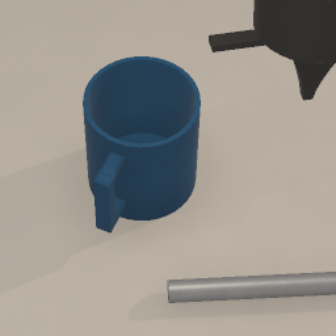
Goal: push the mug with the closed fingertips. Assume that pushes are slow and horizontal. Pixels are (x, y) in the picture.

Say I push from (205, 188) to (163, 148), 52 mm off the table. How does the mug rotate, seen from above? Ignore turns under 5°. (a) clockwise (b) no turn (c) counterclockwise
c
